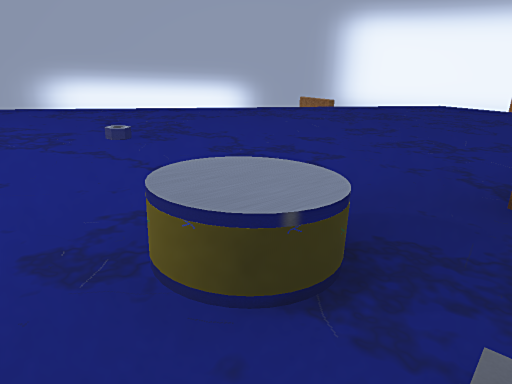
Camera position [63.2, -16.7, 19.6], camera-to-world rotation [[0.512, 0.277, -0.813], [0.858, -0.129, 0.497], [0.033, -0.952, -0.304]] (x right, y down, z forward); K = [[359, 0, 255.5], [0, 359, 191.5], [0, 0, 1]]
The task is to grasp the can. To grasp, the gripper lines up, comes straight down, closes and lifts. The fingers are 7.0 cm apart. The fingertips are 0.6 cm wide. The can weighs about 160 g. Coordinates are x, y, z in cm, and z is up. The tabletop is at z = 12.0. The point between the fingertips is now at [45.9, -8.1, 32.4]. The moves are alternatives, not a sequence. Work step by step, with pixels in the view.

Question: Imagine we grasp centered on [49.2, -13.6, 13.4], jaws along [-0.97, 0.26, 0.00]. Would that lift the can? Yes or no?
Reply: Open fingertips: [144, 202] and [140, 273]
Their height above the table: 1.4 cm
Way in: clear.
The fingers overlap it by 2.0 cm from their tips.
They meet a corner or a slope.
That's too steep for friction to hold.
Answer: No

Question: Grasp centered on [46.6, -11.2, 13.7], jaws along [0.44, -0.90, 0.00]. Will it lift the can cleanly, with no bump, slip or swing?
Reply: Open fingertips: [117, 218] and [220, 182]
Their height above the table: 1.7 cm
Way in: clear.
The fingers overlap it by 1.8 cm from their tips.
They meet a corner or a slope.
That's too steep for friction to hold.
Answer: No.
